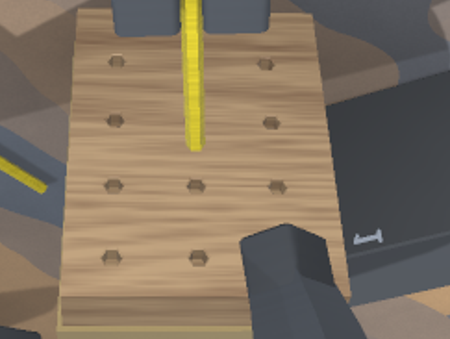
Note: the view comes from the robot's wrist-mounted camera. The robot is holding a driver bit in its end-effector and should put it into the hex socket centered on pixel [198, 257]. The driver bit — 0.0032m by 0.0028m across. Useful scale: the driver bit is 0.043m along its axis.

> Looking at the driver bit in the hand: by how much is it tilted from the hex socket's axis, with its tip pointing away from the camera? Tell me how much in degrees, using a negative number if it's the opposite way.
-3

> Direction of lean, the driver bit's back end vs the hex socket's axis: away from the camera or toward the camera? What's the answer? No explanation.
Away

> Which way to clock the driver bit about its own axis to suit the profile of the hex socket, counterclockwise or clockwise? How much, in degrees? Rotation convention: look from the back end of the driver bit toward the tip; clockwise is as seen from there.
Can't tell exactly from this view: somewhere between 21 deg clockwise and 7 deg counterclockwise. A closer look or another angle would help.

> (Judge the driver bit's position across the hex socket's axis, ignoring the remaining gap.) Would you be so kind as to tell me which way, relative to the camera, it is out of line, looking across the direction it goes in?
Away from the camera

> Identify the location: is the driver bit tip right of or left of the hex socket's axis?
Left

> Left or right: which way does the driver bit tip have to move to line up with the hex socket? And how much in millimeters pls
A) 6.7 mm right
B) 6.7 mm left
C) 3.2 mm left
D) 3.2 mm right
D

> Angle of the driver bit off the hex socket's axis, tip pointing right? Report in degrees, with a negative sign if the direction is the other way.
5

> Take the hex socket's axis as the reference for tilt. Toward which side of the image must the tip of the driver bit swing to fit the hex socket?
Left

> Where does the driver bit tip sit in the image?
(195, 144)

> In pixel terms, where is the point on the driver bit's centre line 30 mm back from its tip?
(191, 17)

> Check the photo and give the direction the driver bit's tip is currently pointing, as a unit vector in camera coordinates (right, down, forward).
[0.01, 0.68, 0.73]

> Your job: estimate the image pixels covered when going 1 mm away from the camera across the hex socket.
4.8

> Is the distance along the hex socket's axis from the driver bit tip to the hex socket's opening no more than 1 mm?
No

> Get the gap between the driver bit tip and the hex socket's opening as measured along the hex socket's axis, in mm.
29.0 mm

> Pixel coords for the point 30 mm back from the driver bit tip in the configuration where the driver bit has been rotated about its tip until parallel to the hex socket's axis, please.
(209, 27)

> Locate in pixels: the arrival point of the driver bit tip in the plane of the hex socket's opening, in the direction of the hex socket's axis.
(185, 231)

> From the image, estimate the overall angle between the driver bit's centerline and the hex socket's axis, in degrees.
6 deg
